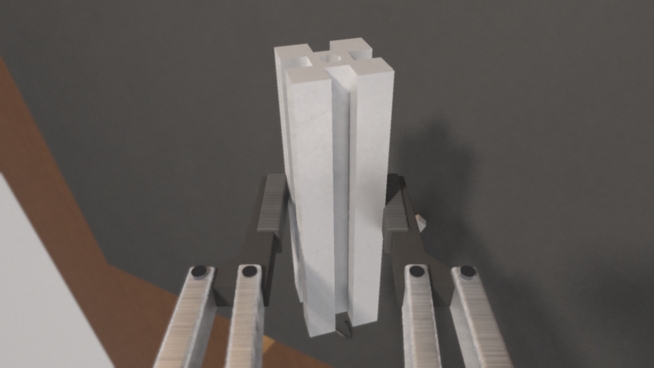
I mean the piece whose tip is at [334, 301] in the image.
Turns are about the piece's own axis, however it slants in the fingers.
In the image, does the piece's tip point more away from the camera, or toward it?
away
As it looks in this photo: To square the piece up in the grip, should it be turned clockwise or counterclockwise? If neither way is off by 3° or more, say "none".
clockwise
